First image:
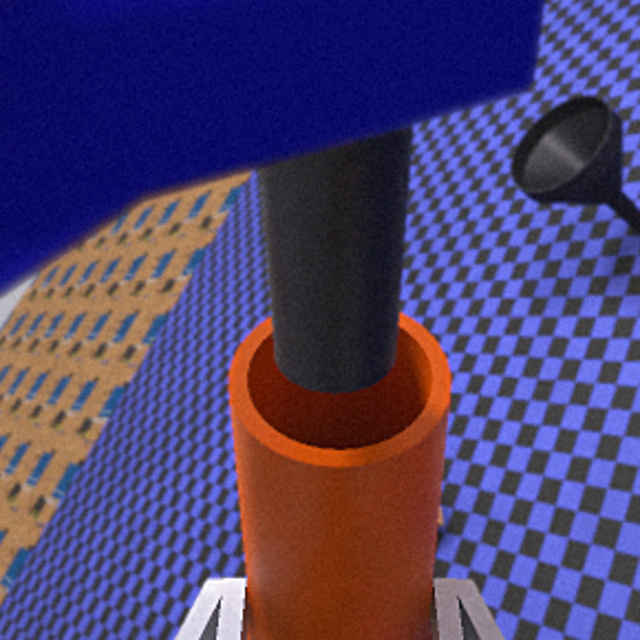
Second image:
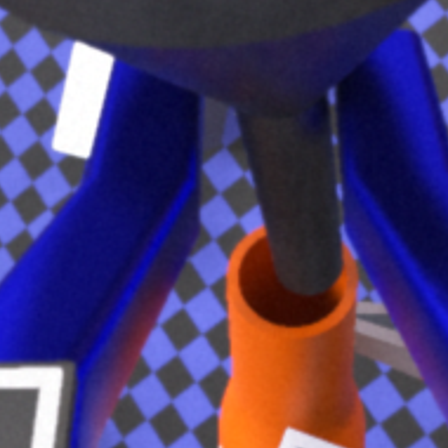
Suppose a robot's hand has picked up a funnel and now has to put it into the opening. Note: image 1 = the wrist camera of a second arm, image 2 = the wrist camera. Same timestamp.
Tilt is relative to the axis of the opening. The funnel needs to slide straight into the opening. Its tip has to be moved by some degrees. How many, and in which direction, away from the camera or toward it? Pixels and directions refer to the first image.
7 degrees, away from the camera.
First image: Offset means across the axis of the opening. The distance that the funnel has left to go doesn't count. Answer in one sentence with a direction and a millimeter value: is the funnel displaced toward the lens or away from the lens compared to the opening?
It is displaced 2.5 mm toward the lens.
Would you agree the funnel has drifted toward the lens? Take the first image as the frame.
Yes
